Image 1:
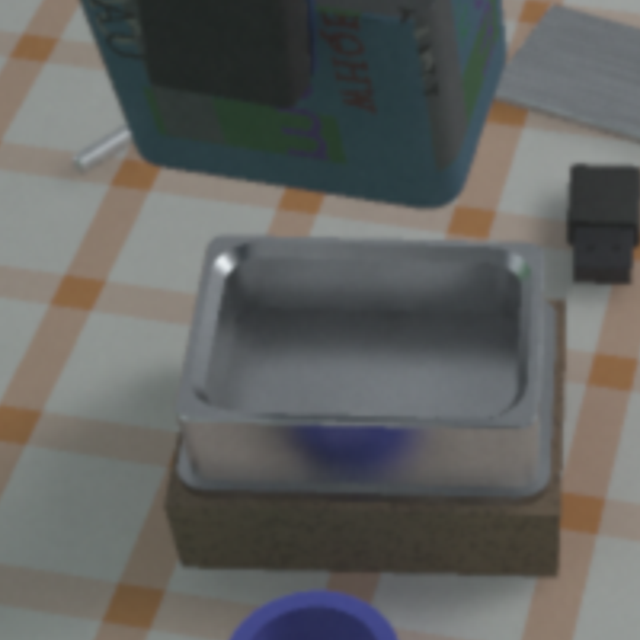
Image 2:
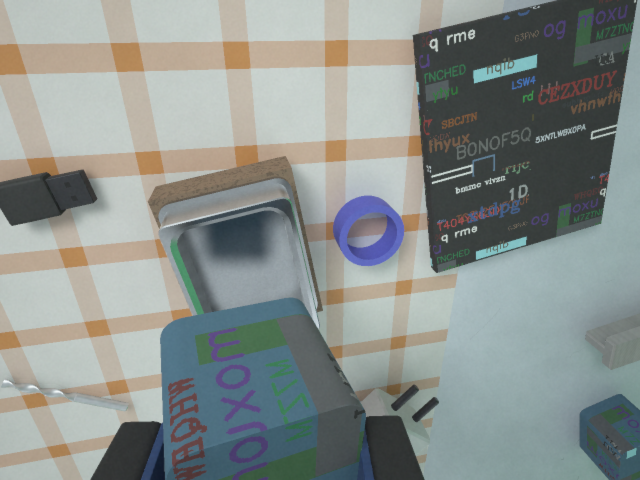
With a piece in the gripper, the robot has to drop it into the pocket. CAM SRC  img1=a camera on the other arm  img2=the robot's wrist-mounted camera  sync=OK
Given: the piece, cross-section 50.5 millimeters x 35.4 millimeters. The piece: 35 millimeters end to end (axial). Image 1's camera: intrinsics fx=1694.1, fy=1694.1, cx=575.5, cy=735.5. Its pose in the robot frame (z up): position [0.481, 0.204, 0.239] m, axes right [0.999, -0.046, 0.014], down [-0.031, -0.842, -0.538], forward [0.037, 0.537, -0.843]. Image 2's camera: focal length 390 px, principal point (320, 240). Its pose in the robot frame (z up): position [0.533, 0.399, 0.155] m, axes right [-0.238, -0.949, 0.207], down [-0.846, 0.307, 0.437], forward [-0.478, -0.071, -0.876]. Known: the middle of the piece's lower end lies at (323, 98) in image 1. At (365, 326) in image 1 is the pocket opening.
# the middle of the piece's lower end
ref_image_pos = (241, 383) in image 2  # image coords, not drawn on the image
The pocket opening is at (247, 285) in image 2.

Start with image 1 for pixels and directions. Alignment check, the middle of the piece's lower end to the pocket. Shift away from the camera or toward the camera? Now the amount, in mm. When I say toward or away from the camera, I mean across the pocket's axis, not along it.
Toward, 5 mm

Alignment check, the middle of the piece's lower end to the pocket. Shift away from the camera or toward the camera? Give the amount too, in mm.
Toward, 5 mm

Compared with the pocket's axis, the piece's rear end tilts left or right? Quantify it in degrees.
Left, 4°

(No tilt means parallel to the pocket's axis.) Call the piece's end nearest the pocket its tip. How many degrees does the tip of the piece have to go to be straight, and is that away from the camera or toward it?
8°, toward the camera

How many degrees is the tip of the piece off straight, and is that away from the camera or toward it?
8°, away from the camera

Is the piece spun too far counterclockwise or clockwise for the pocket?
Clockwise

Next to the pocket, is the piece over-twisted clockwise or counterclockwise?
clockwise

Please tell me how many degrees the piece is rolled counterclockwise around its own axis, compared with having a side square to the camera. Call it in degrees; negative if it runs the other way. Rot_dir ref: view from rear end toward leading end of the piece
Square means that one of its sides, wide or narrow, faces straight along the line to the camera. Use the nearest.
-27
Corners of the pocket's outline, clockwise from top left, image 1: (226, 248), (522, 255), (514, 410), (197, 402)
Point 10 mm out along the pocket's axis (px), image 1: (360, 281)
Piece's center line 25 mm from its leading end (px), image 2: (264, 469)
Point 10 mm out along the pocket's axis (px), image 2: (249, 302)
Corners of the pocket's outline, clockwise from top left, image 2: (171, 236), (281, 208), (310, 326), (218, 352)
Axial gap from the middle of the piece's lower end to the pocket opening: 42 mm
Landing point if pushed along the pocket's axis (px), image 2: (238, 295)
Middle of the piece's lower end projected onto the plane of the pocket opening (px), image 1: (350, 308)

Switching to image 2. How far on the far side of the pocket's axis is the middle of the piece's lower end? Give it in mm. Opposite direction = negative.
+4

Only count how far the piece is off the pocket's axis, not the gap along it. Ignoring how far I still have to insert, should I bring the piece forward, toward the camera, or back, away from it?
I should bring it forward.
